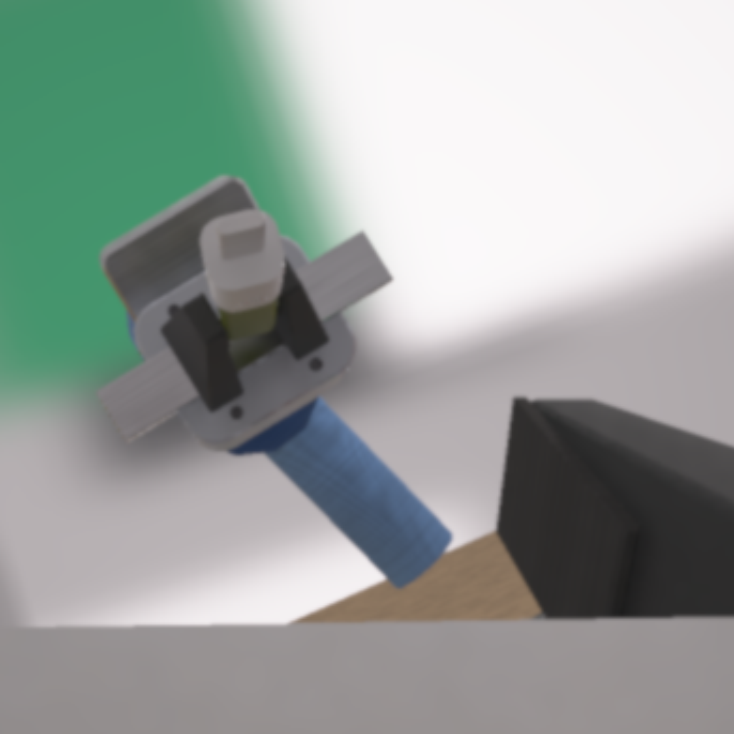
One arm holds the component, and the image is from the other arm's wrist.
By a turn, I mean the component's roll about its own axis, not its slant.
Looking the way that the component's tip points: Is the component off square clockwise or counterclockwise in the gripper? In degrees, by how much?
counterclockwise, 17°
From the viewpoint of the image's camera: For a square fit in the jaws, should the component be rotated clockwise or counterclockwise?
counterclockwise
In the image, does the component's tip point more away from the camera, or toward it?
toward
